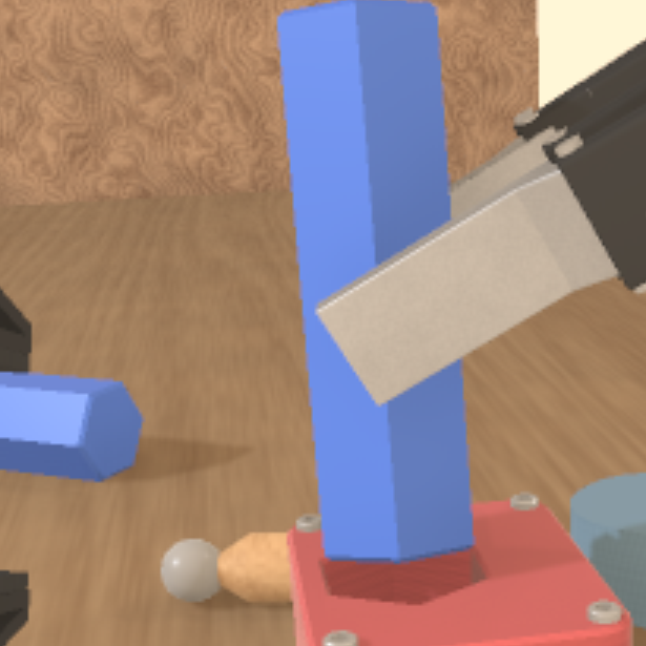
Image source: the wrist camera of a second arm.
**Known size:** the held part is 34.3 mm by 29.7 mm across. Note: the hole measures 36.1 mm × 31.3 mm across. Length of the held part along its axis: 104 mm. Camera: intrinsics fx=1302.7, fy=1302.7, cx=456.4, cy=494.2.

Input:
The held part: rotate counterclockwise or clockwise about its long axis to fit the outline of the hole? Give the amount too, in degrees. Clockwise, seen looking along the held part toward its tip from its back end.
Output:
Counterclockwise, 8 degrees
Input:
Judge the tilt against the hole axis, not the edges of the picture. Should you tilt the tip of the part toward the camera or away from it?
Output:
away
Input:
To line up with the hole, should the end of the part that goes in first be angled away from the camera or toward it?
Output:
away
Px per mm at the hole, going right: 4.9
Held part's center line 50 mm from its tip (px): (380, 301)
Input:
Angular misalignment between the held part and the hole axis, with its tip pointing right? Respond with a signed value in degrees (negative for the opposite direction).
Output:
1
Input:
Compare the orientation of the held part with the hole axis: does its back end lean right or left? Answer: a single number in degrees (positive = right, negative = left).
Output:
-1
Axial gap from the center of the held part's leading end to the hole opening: 3.1 mm
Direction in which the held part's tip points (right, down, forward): [0.07, 0.99, 0.16]
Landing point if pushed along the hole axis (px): (400, 561)
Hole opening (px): (403, 567)
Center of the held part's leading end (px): (400, 547)
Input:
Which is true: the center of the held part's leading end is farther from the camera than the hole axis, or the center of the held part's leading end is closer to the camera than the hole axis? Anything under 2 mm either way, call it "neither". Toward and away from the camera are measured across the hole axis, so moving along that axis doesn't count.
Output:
Farther
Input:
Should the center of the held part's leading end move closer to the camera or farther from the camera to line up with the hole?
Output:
Closer
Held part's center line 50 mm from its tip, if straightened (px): (386, 305)
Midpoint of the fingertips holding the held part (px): (351, 328)
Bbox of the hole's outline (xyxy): [323, 537, 485, 602]
